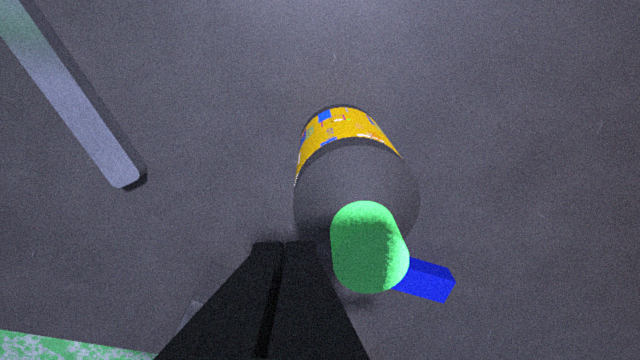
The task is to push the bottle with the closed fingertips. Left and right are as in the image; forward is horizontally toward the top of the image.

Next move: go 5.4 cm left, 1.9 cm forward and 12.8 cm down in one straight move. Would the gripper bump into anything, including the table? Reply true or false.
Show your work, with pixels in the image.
Path of the gripper's tip: (285, 257) to (209, 110)
Height above the table: 17.6 cm to 4.8 cm
Nothing is in the way.
Answer: false
